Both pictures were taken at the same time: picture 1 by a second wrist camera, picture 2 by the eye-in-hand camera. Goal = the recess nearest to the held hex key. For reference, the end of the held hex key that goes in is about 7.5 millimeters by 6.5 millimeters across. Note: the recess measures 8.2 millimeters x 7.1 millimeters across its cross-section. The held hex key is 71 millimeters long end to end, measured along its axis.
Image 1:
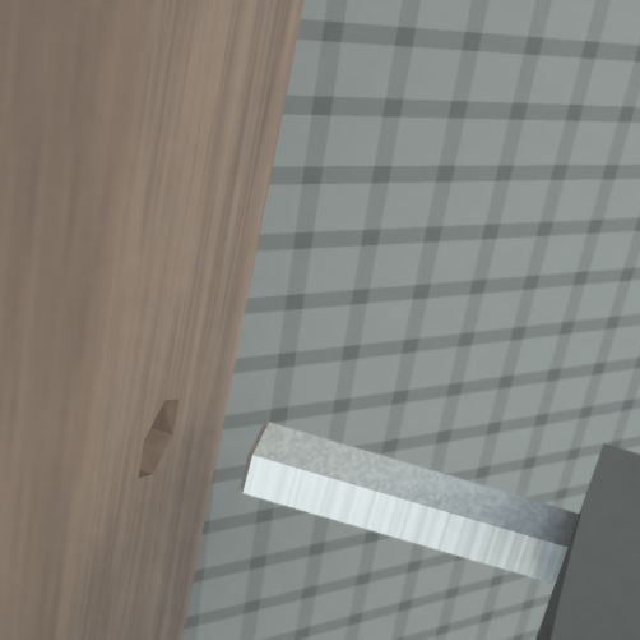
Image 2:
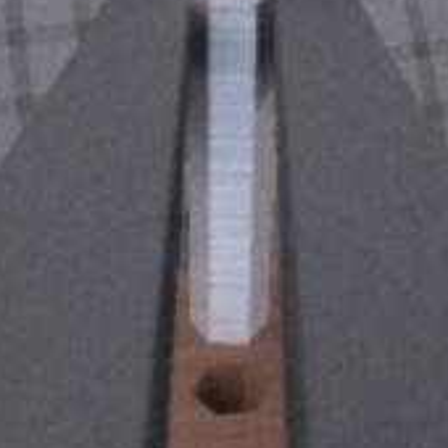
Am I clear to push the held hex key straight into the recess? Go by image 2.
Not yet. Roll the held hex key 10° counterclockwise, as seen from its tail end. Shift the held hex key 1.0 mm closer to the camera. Then slide it straight in.
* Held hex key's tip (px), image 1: [254, 457]
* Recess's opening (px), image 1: [158, 437]
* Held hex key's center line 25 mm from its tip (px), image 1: [518, 534]
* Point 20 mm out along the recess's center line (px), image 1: [375, 501]
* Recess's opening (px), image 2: [230, 389]
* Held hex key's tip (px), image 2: [228, 324]
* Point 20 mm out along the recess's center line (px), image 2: [232, 240]
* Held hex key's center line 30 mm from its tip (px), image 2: [232, 67]
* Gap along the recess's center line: 8.3 mm
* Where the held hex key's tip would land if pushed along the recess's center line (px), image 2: [228, 382]
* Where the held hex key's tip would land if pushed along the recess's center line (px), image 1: [164, 430]
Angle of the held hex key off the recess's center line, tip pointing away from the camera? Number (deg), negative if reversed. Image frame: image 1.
0
